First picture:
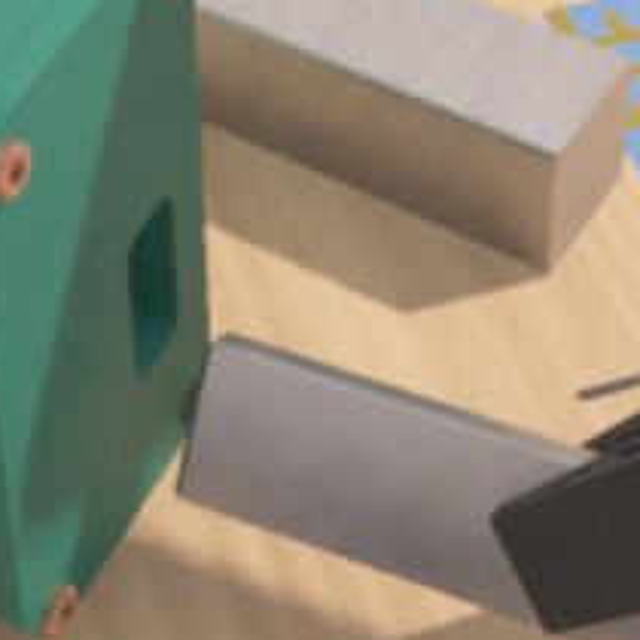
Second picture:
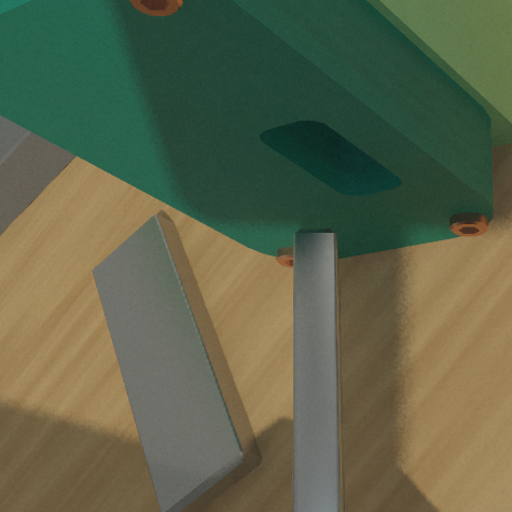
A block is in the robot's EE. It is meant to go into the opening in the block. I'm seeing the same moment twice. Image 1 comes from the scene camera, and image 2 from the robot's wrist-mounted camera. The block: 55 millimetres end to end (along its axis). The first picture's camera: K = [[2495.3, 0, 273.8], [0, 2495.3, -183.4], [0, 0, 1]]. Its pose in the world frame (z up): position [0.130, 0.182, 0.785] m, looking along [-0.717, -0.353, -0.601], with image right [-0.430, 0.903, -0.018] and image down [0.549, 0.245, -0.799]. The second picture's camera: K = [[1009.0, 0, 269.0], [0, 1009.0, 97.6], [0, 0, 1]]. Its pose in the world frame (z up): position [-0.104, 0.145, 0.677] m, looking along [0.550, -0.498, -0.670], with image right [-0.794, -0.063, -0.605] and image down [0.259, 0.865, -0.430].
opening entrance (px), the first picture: (153, 289)
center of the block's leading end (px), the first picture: (196, 412)
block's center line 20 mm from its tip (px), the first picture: (366, 470)
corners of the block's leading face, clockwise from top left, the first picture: (205, 344), (219, 334), (187, 479), (173, 490)
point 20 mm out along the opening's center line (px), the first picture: (315, 350)
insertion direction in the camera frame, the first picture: [-0.89, -0.26, 0.37]
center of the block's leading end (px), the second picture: (317, 252)
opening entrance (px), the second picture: (332, 160)
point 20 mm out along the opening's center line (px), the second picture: (324, 305)
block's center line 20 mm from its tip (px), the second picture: (319, 397)
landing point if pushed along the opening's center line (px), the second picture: (321, 192)
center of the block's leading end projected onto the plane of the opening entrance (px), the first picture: (124, 384)
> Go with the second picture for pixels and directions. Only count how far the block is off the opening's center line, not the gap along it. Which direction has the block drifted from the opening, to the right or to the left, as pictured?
It has drifted to the left.
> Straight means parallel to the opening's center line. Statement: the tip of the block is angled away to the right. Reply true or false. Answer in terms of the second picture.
false
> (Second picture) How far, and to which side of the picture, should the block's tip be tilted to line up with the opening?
3.8° to the right
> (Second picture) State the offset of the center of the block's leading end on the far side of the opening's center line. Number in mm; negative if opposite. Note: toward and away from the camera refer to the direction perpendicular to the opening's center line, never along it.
10.8
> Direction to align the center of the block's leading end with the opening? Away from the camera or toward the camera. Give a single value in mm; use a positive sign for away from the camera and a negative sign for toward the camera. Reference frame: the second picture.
-10.8
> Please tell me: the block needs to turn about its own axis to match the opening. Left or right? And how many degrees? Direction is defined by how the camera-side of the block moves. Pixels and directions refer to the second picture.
32.4° left
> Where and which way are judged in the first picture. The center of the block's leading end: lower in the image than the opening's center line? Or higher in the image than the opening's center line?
lower
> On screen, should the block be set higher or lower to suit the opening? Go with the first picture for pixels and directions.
higher
